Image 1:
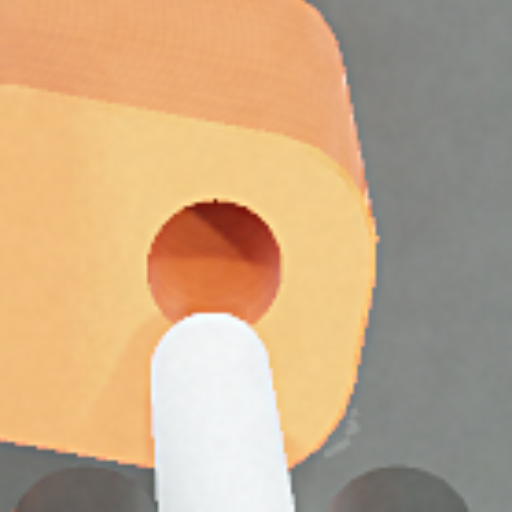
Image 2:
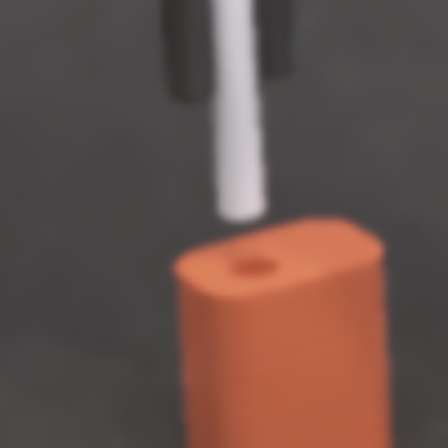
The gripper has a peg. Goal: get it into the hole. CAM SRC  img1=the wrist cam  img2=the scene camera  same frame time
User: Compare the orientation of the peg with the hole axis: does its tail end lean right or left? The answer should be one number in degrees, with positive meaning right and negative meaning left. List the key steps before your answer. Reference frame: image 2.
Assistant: Tip at (242, 210)
30 mm back along its center line: (231, 53)
If it were straight, that would be at (232, 50)
The difference has a component of 1.4 px left
At about 5.64 px/mm, that's 1.4 / 5.64 = 0.2 mm
Its tail end leans asin(0.2 / 30) = 0° that way
=> 0
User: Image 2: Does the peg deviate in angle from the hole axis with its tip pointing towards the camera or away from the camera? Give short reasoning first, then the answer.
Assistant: If it were straight, the peg would be seen about 69° from end-on
It's seen about 66° from end-on
Its tail end leans 69 - 66 = 3° towards the camera, so its tip points away from the camera
=> away
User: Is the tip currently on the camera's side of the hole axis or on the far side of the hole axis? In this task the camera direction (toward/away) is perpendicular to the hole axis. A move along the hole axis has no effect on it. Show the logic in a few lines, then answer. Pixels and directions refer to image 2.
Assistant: Image 2: tip at (242, 210), hole at (253, 268)
Image 1: tip at (210, 374), hole at (214, 268)
Let g be the gap along the axis, d the offset away from image 2's camera, and s the offset to the right in image 2
s ≈ -1.4 mm
In image 2 it looks 10.3 mm out along the axis: 0.93 g + 0.37 d = 10.3
In image 1 it looks -0.5 mm across the axis (right is positive): -0.62 d - 0.78 s = -0.5
Solving: g = 10.1 mm, d = 2.6 mm
=> far side
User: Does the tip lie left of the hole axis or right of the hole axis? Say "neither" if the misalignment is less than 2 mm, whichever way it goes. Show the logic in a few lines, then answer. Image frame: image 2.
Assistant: Tip at (242, 210), hole at (253, 268)
Gap along the axis ≈ 10.1 mm
Pushed straight in, it lands at (245, 263)
Its miss has a component of 7.9 px left
Scale that way ≈ 5.59 px/mm
Offset = 7.9 / 5.59 = 1.4 mm
=> neither
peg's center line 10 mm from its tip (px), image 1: (217, 438)
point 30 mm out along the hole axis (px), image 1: (220, 473)
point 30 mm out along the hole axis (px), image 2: (244, 108)
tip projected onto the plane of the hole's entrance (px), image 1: (208, 310)
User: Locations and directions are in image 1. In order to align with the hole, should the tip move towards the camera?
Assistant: yes
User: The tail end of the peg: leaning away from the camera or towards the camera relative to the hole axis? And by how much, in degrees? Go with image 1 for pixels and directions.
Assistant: 2 degrees towards
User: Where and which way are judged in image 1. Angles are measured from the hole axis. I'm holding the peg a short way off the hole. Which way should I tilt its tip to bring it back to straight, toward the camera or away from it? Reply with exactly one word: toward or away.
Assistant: toward
